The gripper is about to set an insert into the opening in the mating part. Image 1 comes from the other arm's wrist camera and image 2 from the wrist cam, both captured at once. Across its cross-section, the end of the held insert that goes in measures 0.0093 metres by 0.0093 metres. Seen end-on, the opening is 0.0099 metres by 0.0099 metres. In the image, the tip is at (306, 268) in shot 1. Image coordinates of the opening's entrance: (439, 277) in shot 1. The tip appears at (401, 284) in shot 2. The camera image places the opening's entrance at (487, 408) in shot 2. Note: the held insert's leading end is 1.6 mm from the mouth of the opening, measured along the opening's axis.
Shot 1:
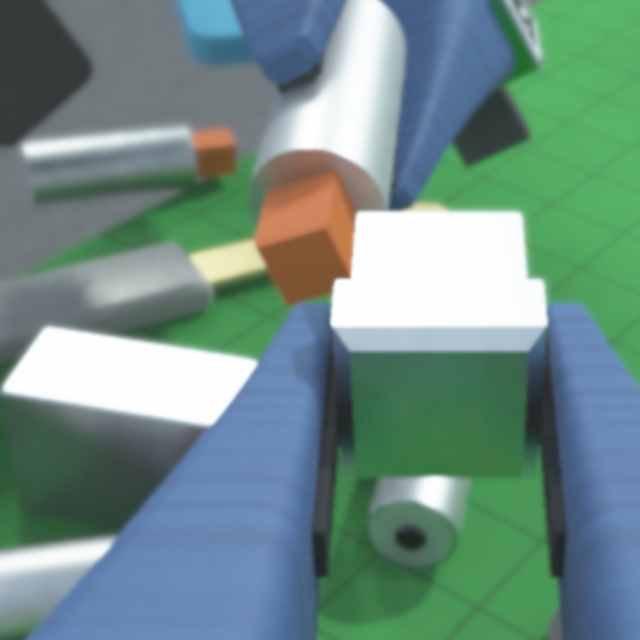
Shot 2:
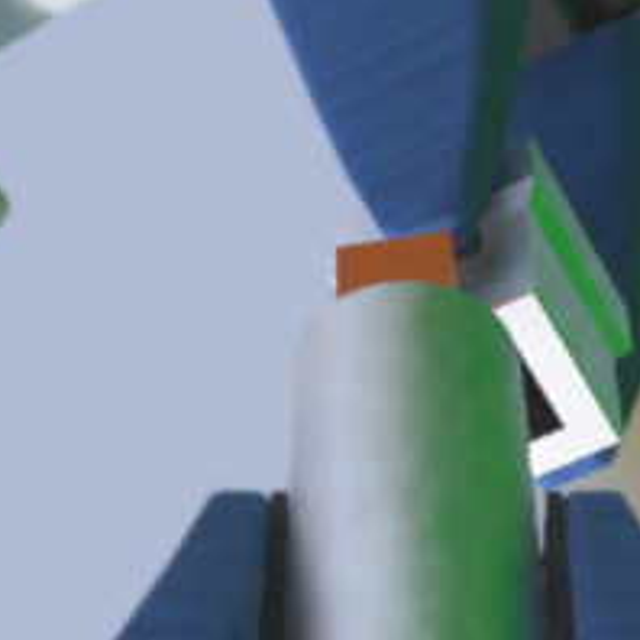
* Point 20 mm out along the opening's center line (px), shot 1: (439, 183)
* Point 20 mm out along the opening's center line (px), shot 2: (495, 555)
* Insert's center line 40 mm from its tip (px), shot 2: (416, 617)
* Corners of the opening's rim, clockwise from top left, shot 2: (409, 389), (512, 343), (563, 427), (462, 470)
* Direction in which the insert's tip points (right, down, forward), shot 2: [-0.03, -0.67, 0.74]
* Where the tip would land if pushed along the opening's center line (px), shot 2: (401, 273)
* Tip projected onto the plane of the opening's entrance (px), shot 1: (305, 276)

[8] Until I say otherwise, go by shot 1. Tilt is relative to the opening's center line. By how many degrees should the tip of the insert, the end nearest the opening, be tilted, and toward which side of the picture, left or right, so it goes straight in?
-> 2.0° to the right

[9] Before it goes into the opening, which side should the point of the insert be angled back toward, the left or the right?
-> It should be angled back toward the right.

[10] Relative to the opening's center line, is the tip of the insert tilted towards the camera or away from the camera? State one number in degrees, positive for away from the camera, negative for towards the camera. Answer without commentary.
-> -0.3

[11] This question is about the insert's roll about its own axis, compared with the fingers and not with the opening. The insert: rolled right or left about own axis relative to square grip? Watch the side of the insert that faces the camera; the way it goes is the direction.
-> Right

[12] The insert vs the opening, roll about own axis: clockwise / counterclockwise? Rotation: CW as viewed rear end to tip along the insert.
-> Clockwise

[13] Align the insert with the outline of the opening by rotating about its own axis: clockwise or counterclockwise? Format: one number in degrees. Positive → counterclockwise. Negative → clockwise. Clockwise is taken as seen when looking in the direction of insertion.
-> 20.3

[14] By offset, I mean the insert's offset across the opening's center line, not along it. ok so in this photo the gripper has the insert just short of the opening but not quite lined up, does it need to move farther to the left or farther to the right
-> farther to the right
